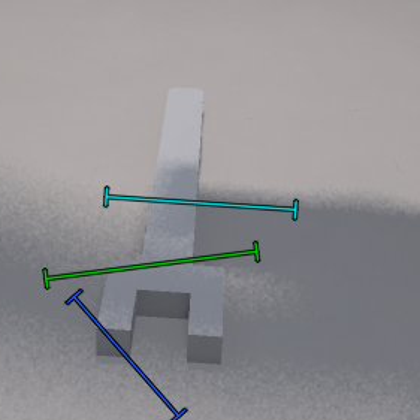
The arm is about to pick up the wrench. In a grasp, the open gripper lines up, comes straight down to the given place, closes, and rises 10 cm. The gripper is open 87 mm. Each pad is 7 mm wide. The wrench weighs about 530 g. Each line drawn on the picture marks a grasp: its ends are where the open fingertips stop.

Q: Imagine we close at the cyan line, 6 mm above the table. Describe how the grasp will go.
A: It's held firmly, and lifts cleanly.
